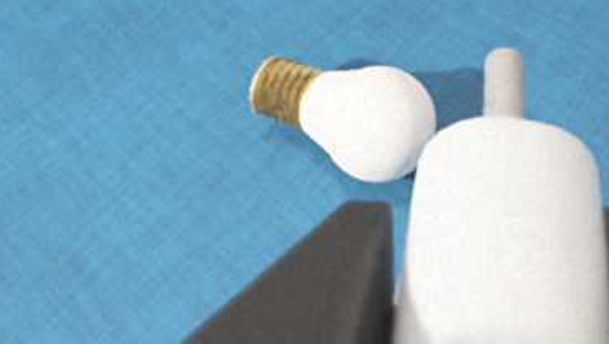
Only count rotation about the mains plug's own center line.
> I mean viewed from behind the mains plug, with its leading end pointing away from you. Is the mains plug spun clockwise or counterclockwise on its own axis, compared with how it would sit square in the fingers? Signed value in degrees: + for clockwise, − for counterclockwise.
8.8

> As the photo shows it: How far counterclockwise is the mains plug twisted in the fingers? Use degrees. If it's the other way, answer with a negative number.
-8.8

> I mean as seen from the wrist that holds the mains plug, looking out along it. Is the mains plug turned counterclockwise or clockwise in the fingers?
Clockwise
